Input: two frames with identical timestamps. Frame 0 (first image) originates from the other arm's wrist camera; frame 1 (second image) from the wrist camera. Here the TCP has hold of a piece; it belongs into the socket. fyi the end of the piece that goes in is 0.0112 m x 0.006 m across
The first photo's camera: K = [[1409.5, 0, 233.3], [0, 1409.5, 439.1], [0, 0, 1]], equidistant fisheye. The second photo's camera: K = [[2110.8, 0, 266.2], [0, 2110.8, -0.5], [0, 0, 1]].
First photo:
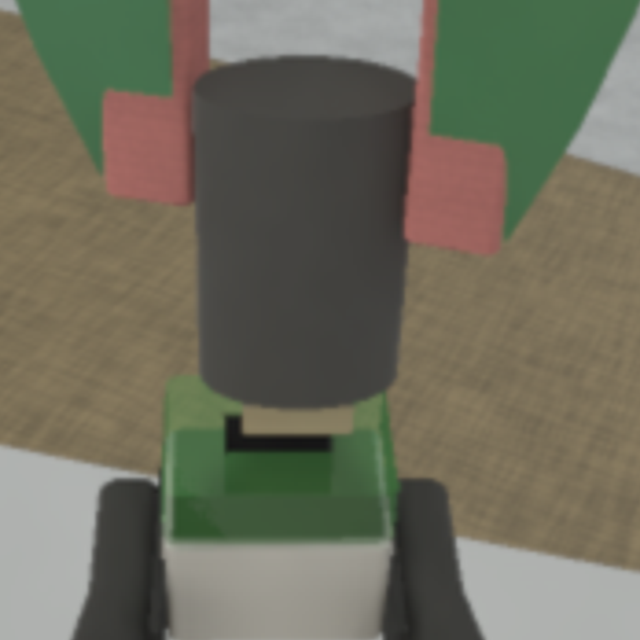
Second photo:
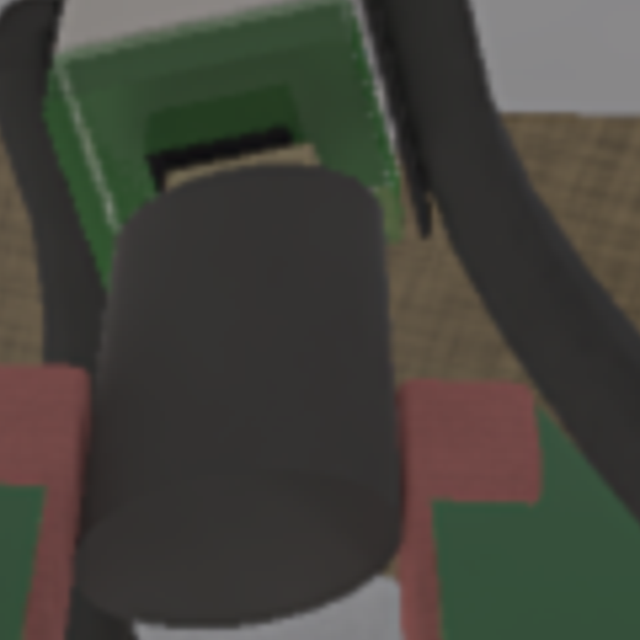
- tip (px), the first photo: (296, 415)
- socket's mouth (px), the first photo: (277, 432)
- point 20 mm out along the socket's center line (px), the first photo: (281, 278)
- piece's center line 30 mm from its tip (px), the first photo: (305, 168)
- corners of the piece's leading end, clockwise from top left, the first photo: (245, 398), (345, 397), (349, 434), (245, 434)
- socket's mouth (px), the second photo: (225, 172)
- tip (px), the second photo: (250, 189)
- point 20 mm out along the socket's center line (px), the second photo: (216, 334)
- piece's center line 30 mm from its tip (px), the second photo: (240, 455)
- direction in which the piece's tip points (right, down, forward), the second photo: [0.01, -0.48, 0.88]
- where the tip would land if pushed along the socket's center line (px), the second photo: (250, 170)
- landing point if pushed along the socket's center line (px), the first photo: (295, 434)
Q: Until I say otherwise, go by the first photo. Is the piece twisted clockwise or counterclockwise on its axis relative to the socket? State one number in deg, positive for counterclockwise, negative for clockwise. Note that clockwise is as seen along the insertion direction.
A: 0
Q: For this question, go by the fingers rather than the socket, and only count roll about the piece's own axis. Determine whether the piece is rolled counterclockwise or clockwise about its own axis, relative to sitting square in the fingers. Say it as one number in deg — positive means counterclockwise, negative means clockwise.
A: +16
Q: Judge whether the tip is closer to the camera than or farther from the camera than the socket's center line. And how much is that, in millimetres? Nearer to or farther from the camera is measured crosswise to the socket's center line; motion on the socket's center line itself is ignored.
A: closer, 0.1 mm
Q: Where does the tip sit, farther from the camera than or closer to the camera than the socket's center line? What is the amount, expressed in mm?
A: closer, 0.1 mm
